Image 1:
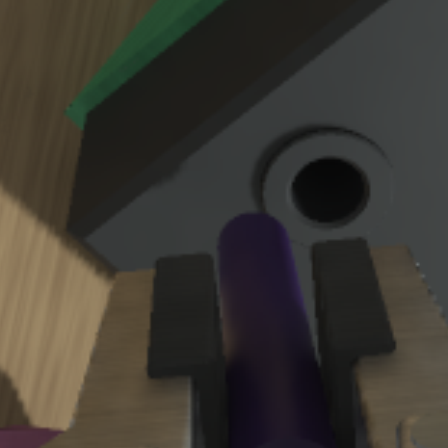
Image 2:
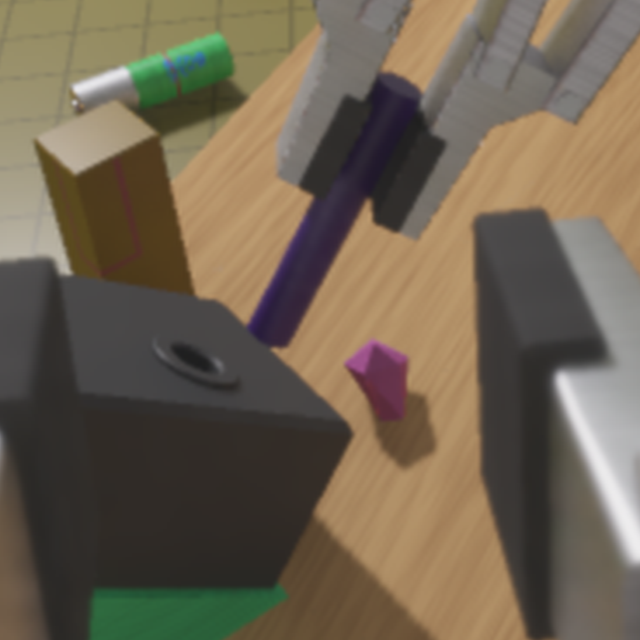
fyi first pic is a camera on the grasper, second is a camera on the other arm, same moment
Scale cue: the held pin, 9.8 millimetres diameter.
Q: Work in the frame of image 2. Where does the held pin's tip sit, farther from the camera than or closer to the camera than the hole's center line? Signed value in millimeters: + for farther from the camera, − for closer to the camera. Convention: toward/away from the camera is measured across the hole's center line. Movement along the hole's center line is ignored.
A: 3.0
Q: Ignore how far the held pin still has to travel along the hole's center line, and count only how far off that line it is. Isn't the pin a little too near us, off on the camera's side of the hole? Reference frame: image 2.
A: No
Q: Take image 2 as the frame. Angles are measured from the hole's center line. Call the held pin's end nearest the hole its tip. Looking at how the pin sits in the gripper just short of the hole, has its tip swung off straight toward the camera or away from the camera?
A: Its tip has swung 11.3° away from the camera.
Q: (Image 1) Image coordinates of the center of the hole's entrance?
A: x=328, y=193
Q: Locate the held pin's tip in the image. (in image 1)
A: x=253, y=246
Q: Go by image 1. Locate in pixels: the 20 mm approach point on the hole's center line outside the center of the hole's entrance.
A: x=343, y=268
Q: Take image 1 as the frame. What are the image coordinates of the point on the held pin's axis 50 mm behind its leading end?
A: x=279, y=426
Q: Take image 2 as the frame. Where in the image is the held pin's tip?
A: x=269, y=333
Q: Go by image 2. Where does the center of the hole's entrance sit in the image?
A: x=197, y=358
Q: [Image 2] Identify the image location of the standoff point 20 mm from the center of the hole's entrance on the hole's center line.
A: x=239, y=274
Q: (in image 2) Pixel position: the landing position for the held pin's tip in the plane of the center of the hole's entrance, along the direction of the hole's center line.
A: x=247, y=377
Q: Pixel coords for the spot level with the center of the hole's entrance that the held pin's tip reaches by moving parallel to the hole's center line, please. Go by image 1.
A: x=250, y=207
